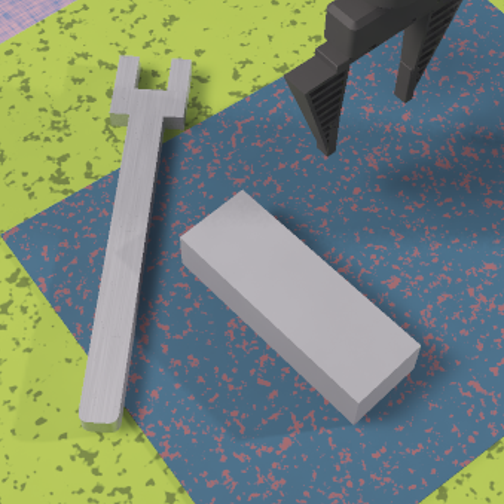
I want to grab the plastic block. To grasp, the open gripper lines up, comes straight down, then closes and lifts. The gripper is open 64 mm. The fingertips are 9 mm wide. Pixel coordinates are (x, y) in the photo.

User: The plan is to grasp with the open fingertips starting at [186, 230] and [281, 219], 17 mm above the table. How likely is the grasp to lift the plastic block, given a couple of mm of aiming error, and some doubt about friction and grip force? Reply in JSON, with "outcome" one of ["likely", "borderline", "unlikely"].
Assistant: {"outcome": "unlikely"}
